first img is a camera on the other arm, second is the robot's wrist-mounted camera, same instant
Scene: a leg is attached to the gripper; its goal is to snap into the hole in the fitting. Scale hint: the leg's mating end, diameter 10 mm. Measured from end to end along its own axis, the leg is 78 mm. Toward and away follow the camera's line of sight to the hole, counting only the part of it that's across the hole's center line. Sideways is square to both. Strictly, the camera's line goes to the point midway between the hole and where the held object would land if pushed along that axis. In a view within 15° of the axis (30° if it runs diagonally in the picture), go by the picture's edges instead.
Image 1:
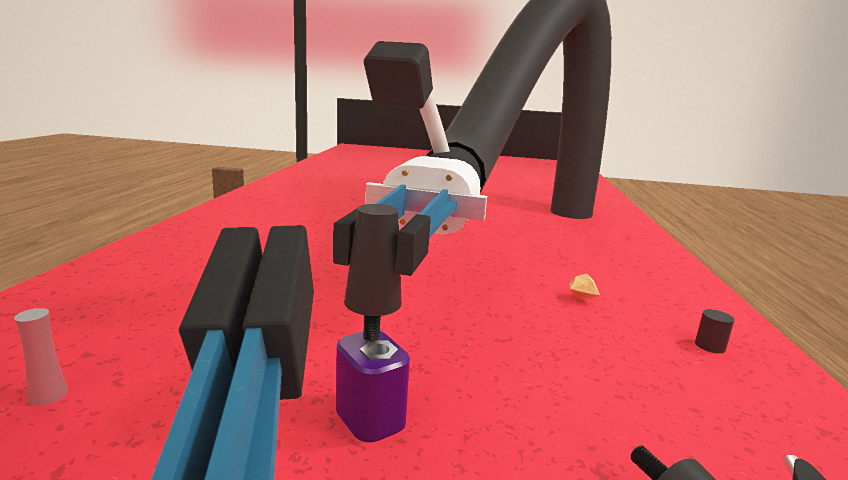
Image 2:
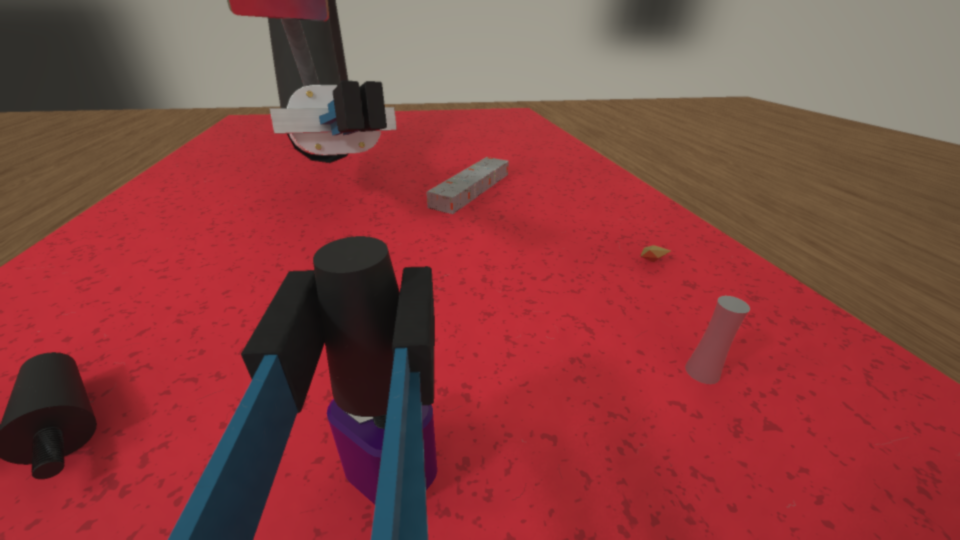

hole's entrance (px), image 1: (379, 349)
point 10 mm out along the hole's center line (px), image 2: (365, 385)
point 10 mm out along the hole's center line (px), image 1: (379, 333)
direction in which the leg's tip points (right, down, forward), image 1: [-0.07, 0.95, 0.31]
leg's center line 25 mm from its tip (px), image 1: (373, 299)
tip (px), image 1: (371, 337)

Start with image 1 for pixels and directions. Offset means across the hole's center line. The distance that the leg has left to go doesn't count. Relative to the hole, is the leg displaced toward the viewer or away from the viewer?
Away from the viewer

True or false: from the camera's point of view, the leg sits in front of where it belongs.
False

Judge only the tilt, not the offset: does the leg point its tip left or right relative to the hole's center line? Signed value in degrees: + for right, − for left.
-1
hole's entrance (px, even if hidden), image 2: (368, 401)
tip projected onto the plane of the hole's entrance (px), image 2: (386, 419)
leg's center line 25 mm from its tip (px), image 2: (377, 376)
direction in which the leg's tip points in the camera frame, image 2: [0.00, 0.84, 0.54]
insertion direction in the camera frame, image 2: [-0.02, 0.84, 0.54]
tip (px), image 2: (385, 418)
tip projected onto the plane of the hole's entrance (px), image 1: (371, 338)

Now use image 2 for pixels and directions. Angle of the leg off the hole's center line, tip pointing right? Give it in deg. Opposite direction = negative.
1
